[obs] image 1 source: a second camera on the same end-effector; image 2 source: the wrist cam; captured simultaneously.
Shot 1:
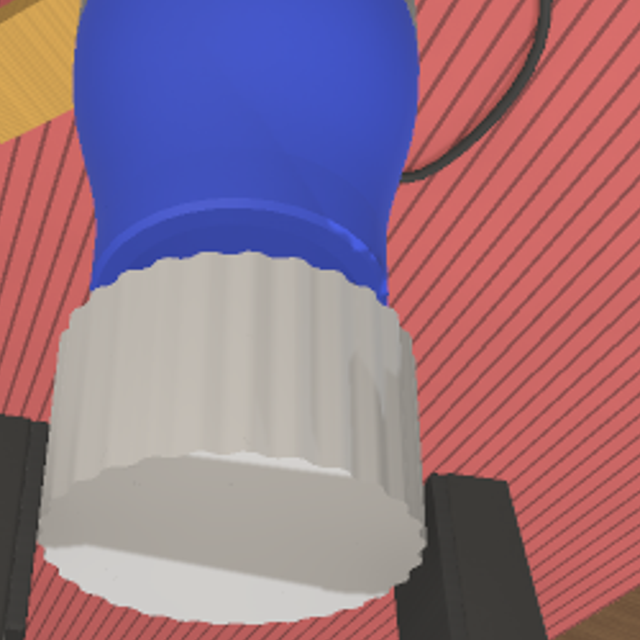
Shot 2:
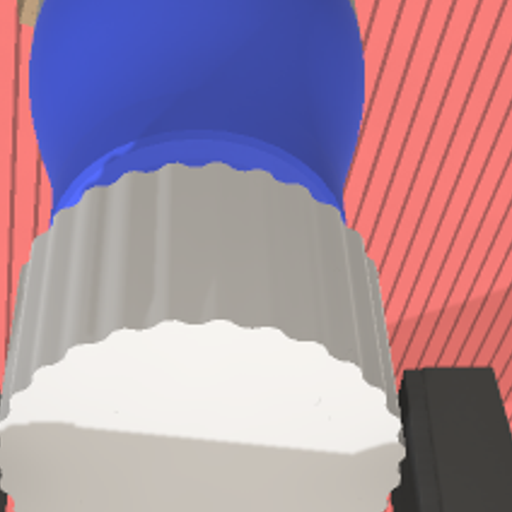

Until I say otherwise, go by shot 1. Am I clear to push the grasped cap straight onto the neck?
Yes. It's lined up and straight, so slide it straight on.
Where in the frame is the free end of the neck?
[238, 311]
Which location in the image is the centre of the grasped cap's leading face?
[236, 371]
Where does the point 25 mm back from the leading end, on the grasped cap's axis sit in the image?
[231, 532]
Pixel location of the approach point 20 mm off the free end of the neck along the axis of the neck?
[234, 429]
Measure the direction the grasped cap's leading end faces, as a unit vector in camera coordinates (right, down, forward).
[0.03, -0.89, 0.46]
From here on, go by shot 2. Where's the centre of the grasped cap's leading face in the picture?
[198, 313]
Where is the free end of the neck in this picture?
[198, 262]
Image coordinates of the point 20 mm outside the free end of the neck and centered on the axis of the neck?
[198, 361]
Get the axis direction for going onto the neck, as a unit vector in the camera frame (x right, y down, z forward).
[0.00, -0.76, 0.65]
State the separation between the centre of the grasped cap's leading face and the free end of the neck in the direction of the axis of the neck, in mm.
10.6 mm
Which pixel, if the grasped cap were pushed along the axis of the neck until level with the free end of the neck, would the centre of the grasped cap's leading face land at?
[198, 262]
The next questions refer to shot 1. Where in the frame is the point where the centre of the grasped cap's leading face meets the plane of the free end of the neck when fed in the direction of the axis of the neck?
[238, 310]
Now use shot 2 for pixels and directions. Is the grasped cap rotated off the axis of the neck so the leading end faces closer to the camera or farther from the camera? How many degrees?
0°
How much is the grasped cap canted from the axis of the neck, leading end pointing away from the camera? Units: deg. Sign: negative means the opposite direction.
0
